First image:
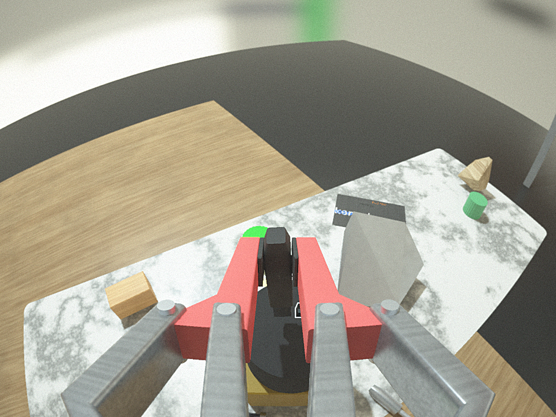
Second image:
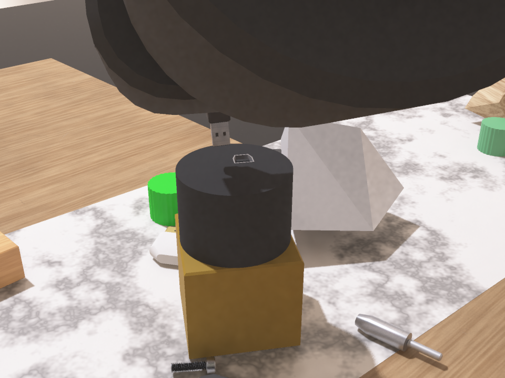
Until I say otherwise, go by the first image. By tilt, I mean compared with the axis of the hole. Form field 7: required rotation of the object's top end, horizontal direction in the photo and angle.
Right, 4.2°
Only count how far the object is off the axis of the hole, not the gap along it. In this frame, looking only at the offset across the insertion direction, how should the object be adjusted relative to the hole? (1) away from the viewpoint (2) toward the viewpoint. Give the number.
1
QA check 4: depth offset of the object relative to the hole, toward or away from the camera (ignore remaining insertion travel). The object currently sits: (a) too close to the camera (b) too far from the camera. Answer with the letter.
a
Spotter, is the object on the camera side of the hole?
Yes
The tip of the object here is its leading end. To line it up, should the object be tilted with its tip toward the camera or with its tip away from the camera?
Tilt it 5.6° with its tip away from the camera.
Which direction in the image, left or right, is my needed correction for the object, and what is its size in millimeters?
Right, 10.6 mm
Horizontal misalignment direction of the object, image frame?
left
